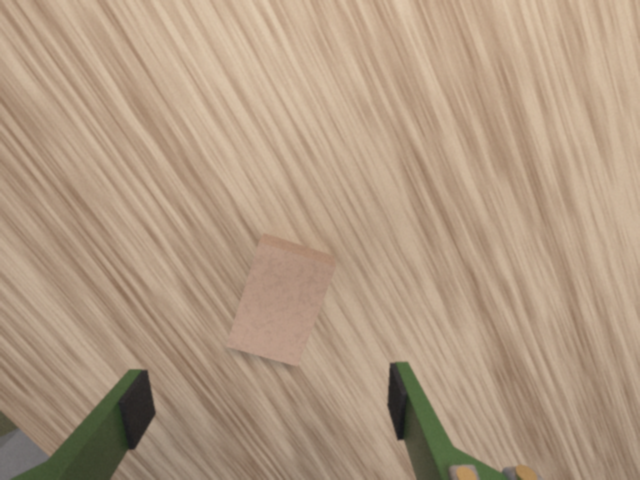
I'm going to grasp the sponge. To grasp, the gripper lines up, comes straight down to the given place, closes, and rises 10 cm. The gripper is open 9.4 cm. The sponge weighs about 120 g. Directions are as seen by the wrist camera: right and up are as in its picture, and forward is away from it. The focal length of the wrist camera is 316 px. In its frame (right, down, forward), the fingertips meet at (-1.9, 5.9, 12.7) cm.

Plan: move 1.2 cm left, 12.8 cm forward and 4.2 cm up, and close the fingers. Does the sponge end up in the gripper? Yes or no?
Yes
